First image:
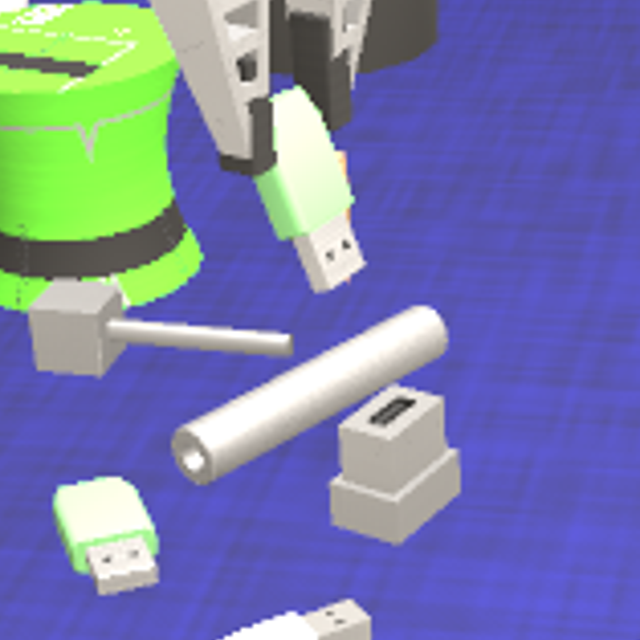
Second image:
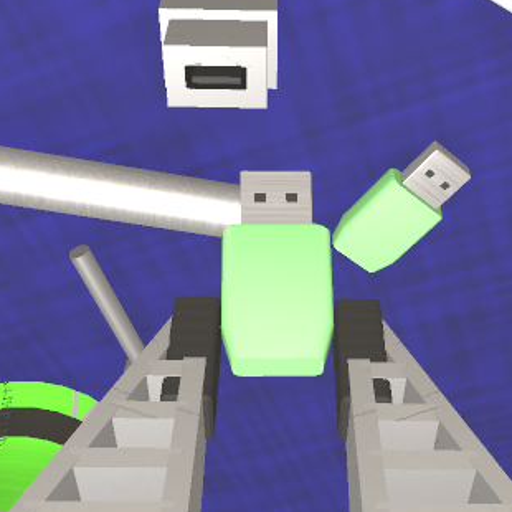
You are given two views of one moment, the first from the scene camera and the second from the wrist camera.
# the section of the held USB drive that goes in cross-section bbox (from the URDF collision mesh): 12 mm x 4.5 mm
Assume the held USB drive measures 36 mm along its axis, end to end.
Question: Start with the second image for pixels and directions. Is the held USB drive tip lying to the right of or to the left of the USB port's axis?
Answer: right

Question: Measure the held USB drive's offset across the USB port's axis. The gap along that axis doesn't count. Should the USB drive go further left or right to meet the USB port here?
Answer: left

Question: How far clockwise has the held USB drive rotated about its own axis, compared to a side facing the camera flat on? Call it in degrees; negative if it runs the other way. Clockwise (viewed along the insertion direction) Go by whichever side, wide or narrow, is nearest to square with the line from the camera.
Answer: 1

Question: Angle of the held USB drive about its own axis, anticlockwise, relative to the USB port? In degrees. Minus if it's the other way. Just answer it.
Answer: 0

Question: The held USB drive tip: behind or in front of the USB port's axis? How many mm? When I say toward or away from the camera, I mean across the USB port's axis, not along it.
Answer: 1 mm behind

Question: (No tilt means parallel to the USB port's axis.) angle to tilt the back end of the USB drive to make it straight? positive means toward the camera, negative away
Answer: +21°

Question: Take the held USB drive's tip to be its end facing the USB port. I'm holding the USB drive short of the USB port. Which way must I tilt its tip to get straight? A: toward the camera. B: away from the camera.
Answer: B

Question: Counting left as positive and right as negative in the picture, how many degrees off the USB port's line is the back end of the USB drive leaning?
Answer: -3°

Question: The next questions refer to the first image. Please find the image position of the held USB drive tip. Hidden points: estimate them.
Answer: [340, 279]

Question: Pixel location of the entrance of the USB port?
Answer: [391, 411]

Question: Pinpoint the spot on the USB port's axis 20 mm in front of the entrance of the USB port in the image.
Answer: [386, 323]

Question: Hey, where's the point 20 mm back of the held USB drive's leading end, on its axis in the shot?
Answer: [301, 182]

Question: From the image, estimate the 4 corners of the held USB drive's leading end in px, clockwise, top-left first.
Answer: [313, 293], [348, 268], [366, 265], [331, 290]

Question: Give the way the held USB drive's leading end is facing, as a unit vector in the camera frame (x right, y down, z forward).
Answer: [0.35, 0.86, 0.36]

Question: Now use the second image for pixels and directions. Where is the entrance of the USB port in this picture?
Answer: [216, 77]

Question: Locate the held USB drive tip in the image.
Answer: [275, 178]

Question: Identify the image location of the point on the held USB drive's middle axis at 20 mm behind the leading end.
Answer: [276, 278]

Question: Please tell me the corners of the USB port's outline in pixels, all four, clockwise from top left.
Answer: [184, 65], [246, 66], [247, 89], [185, 88]

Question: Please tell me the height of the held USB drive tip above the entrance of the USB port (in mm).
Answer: 34

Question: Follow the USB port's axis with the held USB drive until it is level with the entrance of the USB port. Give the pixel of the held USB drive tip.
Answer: [277, 88]

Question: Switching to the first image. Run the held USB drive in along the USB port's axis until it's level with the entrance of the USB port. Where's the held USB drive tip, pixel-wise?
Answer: [350, 434]
